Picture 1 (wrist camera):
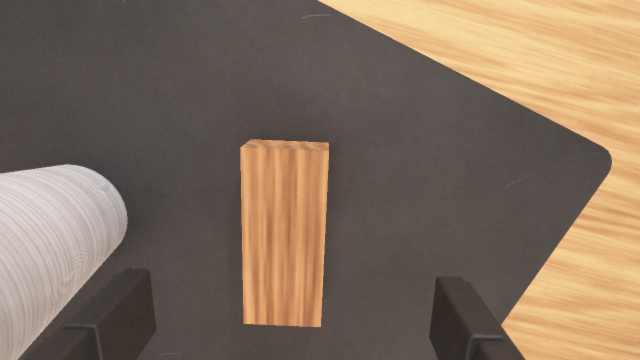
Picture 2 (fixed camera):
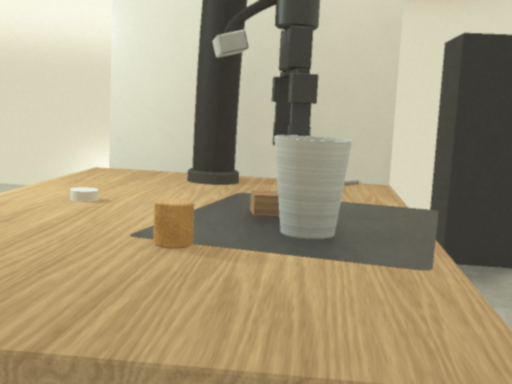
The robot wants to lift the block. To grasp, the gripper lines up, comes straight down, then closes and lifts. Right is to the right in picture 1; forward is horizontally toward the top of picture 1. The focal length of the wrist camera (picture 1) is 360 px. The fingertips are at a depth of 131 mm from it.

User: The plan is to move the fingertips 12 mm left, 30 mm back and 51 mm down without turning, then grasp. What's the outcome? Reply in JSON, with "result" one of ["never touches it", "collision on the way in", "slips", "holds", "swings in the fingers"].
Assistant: {"result": "never touches it"}

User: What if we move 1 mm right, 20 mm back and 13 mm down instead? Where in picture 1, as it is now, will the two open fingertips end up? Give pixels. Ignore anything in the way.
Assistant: [177, 325] and [421, 332]

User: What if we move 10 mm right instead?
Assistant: [181, 300] and [460, 308]
